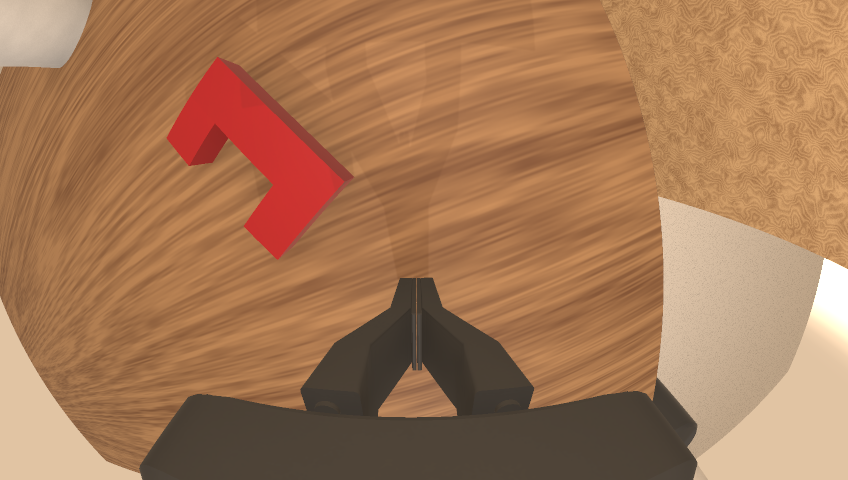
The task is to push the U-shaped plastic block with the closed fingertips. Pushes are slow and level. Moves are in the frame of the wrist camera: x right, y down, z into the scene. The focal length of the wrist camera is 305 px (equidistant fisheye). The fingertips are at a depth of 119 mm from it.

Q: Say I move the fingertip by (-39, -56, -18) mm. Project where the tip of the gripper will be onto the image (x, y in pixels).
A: (306, 154)

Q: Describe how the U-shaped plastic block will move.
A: It slides, and turns counterclockwise by about 20° (seen from above).
